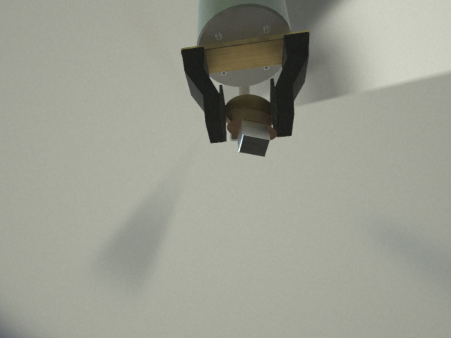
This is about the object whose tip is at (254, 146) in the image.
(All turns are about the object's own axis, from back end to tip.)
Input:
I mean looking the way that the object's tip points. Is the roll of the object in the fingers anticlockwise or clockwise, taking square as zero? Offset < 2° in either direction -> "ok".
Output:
anticlockwise
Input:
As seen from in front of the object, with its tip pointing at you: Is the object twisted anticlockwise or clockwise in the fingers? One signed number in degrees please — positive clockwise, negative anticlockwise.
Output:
18
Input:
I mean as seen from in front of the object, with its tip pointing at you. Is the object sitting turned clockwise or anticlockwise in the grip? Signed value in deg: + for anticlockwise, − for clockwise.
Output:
-18
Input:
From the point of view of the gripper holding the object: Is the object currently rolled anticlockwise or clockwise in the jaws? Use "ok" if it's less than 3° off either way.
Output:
anticlockwise
